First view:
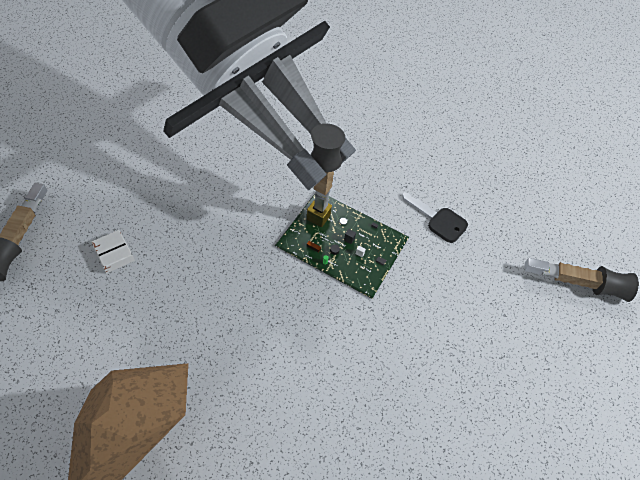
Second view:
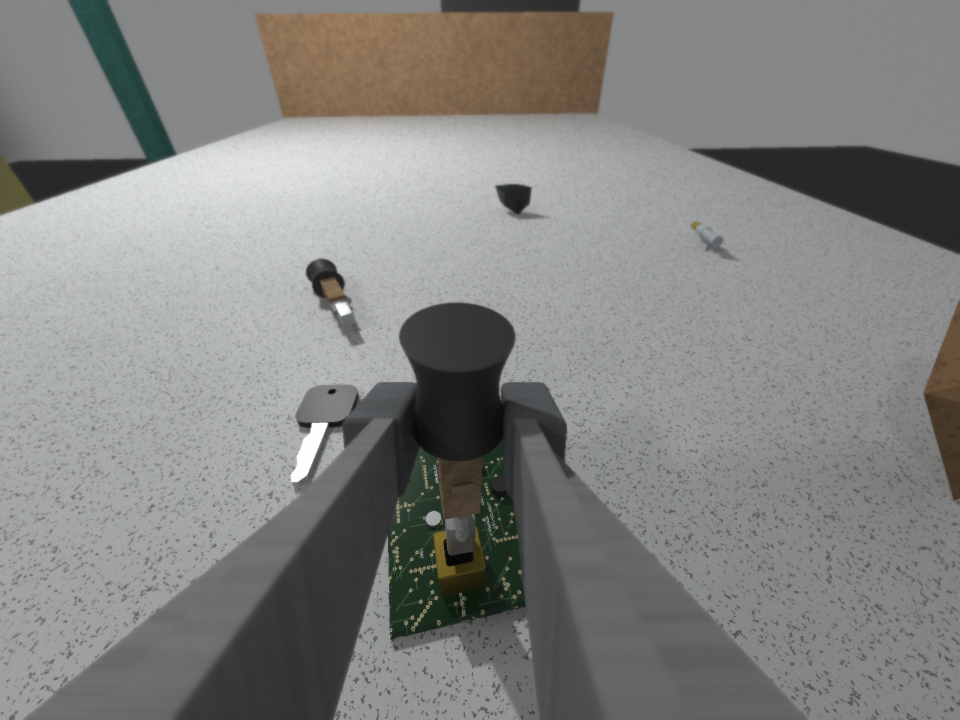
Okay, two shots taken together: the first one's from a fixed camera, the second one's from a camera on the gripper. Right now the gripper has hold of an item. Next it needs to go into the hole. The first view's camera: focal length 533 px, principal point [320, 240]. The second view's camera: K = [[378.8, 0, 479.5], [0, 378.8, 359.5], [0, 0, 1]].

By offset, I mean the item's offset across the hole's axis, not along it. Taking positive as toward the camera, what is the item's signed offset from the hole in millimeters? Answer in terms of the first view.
+1.2 mm

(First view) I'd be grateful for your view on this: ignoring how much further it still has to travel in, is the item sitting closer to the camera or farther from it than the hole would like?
closer

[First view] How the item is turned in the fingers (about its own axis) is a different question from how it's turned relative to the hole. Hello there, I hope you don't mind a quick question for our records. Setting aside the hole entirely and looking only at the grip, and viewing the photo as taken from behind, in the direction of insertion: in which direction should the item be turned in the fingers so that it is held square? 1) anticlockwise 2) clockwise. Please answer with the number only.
2

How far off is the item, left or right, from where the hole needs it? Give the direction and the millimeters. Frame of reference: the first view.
0.8 mm right

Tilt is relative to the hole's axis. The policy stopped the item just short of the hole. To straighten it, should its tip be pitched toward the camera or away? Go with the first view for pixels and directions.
Its tip should be pitched toward the camera.

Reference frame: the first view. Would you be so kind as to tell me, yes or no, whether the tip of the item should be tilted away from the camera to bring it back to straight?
No

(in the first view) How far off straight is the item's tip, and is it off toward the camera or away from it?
2°, away from the camera
